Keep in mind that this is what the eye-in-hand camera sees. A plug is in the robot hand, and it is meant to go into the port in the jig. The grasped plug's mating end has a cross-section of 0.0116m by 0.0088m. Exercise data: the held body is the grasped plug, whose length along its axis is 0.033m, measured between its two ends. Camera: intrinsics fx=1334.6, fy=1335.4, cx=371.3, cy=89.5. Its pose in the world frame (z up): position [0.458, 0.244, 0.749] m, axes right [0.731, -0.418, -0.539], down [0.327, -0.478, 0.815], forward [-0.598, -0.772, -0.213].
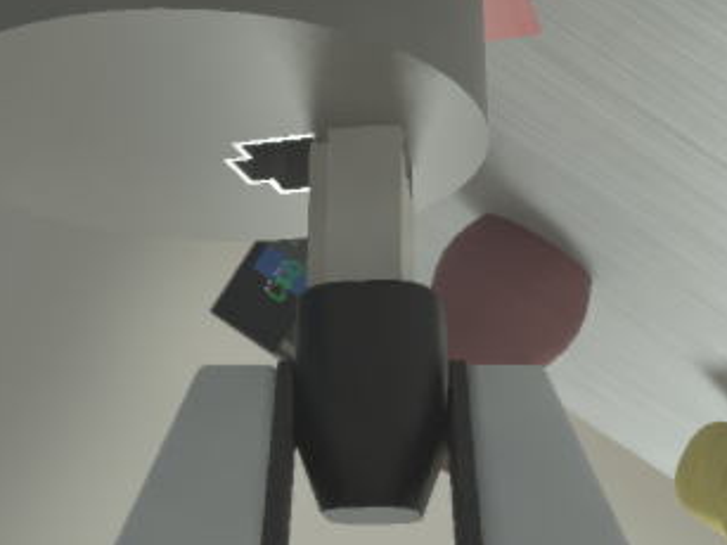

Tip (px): (372, 148)
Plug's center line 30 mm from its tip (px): (372, 477)
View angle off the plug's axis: 67°
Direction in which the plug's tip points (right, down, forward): [0.00, -0.90, 0.44]
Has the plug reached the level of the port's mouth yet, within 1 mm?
Yes
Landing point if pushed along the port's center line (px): (372, 147)
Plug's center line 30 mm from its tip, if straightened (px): (372, 477)
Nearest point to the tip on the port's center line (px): (297, 166)
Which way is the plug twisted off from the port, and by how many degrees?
Clockwise, 9°
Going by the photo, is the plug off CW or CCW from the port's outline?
It's off 9° CW.
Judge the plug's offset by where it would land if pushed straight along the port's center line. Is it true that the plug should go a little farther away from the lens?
Yes
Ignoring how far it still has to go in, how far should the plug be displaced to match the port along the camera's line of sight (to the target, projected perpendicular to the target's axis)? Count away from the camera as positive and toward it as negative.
+4.4 mm
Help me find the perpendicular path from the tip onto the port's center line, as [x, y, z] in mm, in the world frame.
[-7.0, -0.8, 4.6]
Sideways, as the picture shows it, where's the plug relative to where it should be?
Too far right
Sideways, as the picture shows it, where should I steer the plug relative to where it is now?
Further left
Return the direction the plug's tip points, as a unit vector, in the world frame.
[-0.56, 0.09, -0.83]
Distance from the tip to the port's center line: 8.4 mm
